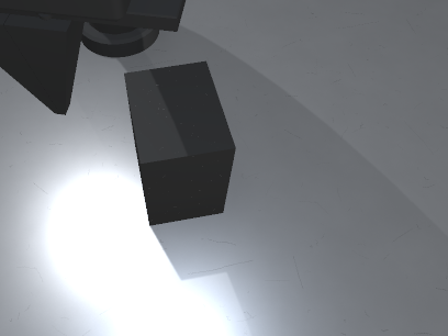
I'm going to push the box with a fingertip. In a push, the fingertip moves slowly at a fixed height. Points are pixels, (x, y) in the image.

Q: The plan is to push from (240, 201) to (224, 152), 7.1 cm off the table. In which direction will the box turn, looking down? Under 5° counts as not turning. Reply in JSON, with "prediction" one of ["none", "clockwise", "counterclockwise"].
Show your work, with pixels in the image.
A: In the image, it goes mostly up.
The center of mass is at (176, 147). Projected to the push's height, it's at (176, 124).
The push's line passes right of the center of mass.
Pushing up, right of the center of mass, turns it counterclockwise.
Answer: {"prediction": "counterclockwise"}
